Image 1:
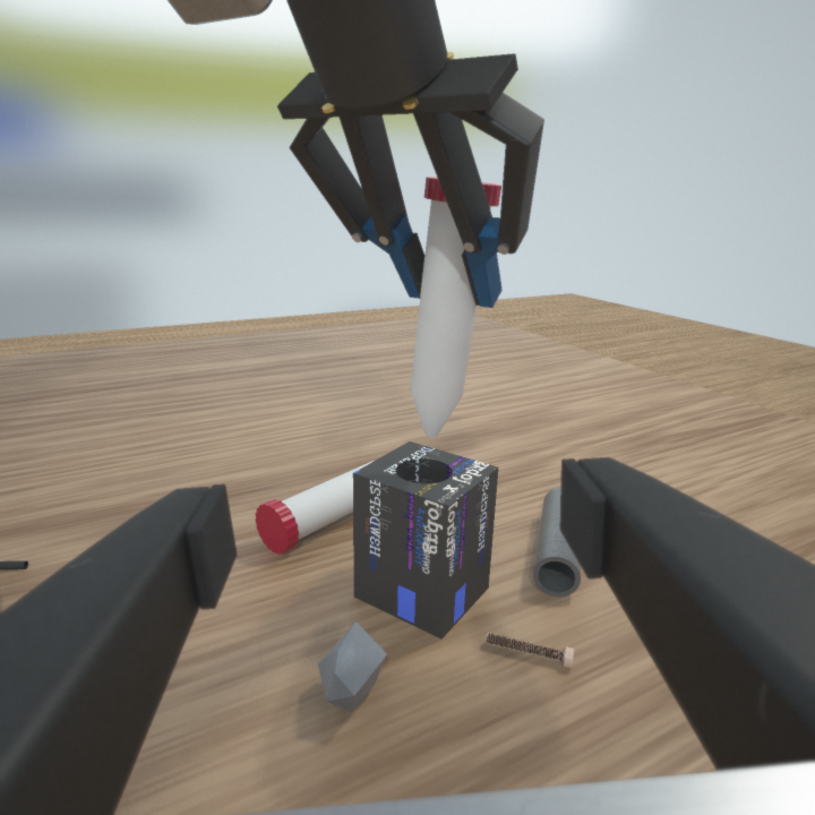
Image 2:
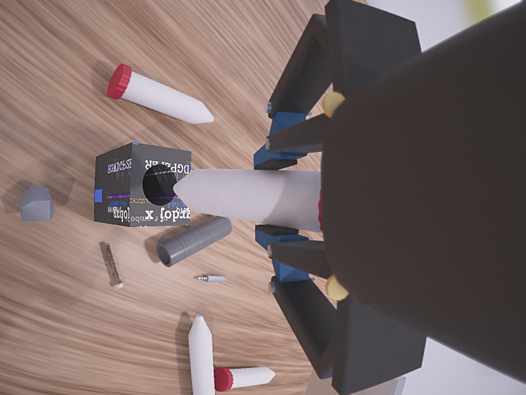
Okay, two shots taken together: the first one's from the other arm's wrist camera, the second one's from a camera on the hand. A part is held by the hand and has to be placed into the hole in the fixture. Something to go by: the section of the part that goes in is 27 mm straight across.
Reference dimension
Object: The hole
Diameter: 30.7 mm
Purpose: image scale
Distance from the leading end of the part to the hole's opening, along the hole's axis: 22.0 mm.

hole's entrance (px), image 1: [424, 470]
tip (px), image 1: [431, 434]
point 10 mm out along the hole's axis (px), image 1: [424, 453]
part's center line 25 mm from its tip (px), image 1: [436, 389]
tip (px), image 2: [177, 188]
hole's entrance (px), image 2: [160, 184]
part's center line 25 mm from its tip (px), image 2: [200, 190]
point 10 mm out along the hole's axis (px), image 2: [167, 184]
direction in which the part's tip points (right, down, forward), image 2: [-0.78, -0.08, 0.62]
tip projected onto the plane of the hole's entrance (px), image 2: [160, 189]
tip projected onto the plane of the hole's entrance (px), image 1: [429, 472]
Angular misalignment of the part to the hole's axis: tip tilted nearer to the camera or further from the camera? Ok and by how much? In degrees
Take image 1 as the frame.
2 degrees further
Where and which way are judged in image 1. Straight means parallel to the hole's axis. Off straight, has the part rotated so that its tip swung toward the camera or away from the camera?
Away from the camera
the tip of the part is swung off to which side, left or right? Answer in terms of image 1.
left
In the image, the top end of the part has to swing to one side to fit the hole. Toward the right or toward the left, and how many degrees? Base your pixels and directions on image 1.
Toward the left, 5°
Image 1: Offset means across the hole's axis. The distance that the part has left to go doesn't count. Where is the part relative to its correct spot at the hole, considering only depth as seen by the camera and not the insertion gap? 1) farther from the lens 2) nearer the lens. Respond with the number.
2
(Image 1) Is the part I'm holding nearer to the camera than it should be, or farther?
It's nearer than it should be.
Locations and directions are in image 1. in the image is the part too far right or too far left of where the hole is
too far right
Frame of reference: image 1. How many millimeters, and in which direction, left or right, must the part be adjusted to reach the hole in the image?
3 mm, left
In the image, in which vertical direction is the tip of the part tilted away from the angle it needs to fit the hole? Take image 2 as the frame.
Up
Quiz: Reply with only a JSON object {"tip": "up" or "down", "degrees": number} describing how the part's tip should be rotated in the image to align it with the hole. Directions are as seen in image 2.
{"tip": "down", "degrees": 5}
